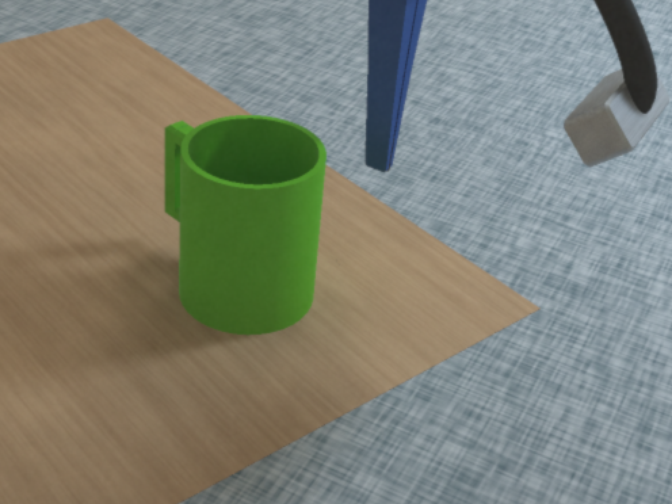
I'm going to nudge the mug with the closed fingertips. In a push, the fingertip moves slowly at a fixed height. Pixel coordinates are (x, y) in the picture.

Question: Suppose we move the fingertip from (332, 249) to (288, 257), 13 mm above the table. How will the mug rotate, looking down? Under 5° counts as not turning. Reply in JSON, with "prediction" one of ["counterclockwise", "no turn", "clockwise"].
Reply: {"prediction": "no turn"}
